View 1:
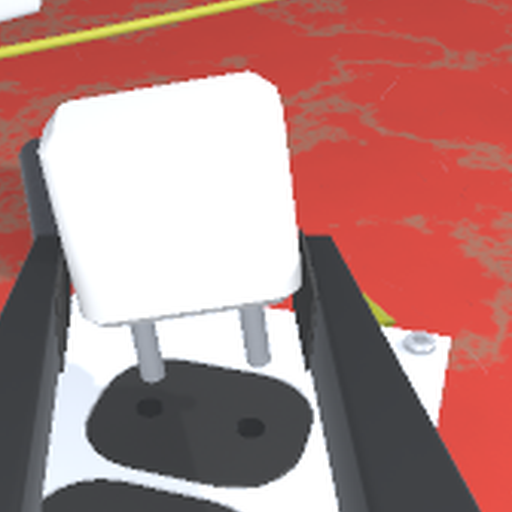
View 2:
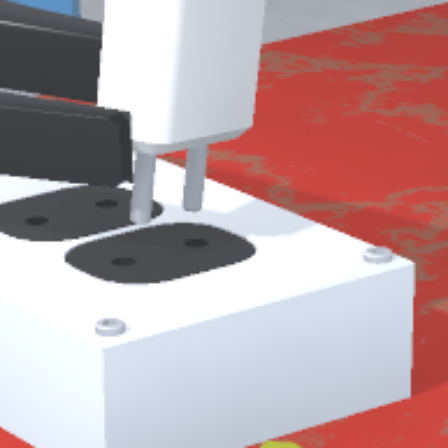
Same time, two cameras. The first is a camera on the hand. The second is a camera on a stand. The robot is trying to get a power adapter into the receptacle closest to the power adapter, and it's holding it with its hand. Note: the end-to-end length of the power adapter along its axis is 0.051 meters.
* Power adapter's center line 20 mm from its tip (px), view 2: [175, 122]
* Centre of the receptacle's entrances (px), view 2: [160, 252]
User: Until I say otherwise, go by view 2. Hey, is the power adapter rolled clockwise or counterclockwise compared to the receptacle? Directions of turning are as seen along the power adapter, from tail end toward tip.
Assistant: Counterclockwise
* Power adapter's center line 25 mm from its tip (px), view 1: [183, 250]
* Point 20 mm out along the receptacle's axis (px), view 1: [197, 328]
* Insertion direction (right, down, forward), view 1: [0.04, 0.83, 0.56]
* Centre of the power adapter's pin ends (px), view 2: [166, 216]
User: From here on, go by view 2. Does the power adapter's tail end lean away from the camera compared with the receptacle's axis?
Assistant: Yes
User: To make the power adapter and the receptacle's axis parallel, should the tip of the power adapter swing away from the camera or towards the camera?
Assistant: Away
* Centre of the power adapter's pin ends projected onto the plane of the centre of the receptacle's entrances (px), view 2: [166, 256]
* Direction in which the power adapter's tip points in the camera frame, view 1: [0.17, 0.83, 0.52]
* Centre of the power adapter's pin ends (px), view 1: [206, 369]
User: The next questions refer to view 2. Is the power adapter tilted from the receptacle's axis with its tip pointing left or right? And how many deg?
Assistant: 6° left
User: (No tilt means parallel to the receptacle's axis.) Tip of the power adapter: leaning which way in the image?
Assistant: Left
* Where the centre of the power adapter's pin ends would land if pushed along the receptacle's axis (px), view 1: [206, 407]
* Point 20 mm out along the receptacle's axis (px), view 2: [159, 161]
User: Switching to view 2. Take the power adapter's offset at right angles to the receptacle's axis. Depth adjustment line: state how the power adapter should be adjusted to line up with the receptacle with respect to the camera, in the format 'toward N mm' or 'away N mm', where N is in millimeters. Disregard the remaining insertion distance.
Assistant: away 3 mm
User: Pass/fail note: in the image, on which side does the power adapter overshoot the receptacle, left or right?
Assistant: Right
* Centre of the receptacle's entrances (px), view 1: [199, 417]
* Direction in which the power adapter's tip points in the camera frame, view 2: [-0.07, 0.92, 0.39]
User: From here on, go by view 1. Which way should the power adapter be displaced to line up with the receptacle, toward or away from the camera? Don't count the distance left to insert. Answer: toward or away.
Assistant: toward
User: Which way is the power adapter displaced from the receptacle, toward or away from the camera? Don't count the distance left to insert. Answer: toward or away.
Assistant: away
